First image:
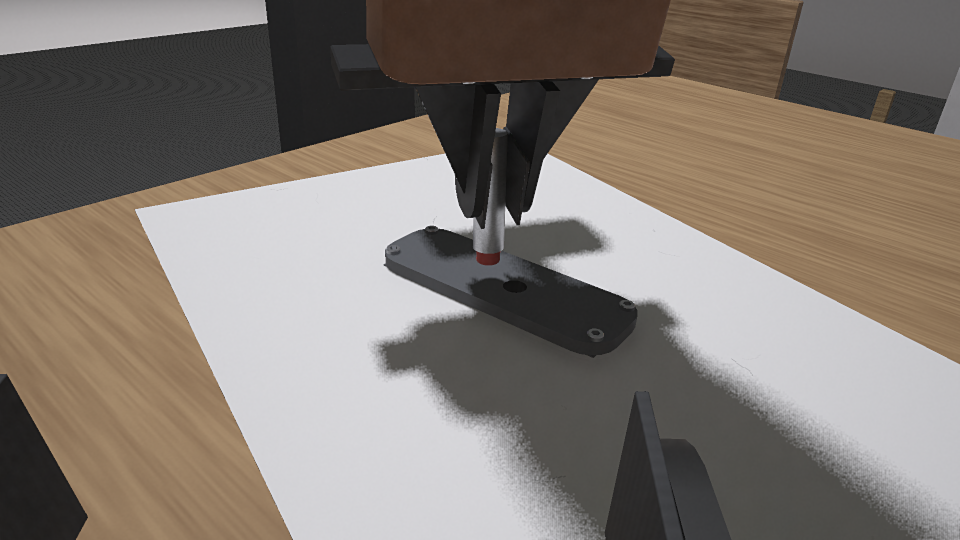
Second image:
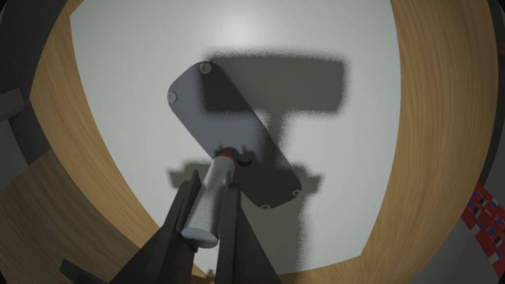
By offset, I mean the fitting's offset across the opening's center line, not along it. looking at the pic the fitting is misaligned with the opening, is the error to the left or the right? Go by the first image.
to the left
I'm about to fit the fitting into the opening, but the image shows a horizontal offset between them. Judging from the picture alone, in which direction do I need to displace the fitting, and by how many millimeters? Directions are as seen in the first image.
Right, 10.0 mm.
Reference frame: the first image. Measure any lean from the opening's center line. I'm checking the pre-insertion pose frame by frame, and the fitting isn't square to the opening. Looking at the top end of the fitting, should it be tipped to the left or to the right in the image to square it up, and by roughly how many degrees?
To the right, about 2°
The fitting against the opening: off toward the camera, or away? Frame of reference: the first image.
away
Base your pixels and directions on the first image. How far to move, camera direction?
1.6 mm toward the camera.
